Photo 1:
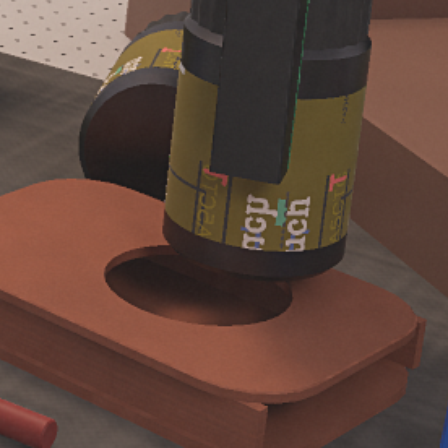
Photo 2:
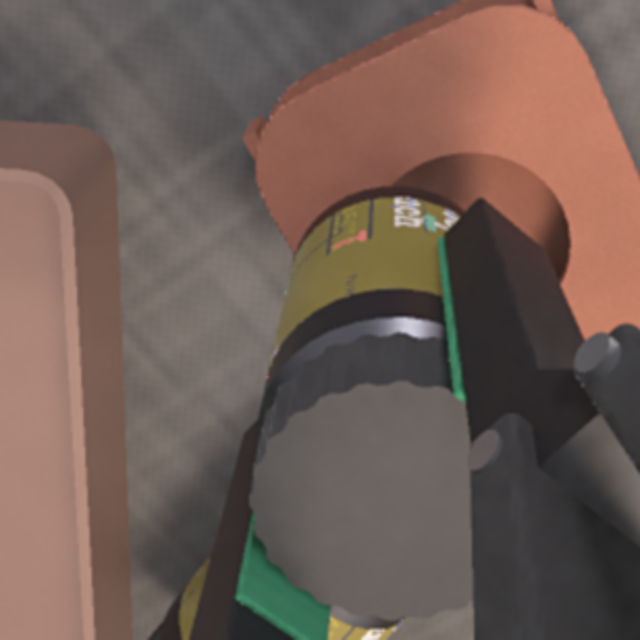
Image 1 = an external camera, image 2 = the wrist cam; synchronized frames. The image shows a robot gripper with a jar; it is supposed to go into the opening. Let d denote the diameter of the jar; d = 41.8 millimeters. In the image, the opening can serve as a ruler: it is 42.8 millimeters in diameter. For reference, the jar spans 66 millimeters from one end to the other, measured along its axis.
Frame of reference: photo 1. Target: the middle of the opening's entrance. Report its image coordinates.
(198, 283)
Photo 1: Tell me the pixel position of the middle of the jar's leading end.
(252, 247)
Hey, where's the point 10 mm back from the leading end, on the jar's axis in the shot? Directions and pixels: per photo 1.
(256, 207)
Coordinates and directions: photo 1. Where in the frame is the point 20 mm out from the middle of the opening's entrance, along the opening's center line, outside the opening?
(208, 201)
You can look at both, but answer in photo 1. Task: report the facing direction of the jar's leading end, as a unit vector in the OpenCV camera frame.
[-0.08, 0.96, 0.26]
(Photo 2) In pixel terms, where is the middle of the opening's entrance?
(467, 249)
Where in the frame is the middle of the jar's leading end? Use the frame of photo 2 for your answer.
(394, 277)
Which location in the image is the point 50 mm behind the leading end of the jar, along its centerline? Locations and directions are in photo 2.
(395, 432)
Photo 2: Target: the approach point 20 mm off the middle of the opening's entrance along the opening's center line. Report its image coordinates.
(475, 295)
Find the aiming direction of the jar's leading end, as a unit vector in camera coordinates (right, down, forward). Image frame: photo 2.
[0.02, -0.33, 0.94]
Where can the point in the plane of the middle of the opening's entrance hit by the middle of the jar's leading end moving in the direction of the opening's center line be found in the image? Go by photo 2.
(394, 264)
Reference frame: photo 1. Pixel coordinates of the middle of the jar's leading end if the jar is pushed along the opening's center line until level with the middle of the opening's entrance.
(248, 271)
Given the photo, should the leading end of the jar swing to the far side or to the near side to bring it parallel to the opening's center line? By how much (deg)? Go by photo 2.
Far side, 1 degree
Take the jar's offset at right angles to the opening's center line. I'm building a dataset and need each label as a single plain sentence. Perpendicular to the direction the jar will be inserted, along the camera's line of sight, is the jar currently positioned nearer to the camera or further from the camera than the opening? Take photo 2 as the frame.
It is positioned further from the camera.
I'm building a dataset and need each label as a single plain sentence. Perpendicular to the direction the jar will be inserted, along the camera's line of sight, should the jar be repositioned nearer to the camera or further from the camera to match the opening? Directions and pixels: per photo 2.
It should be repositioned nearer to the camera.
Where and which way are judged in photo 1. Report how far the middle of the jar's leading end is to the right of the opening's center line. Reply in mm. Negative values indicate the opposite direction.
+11
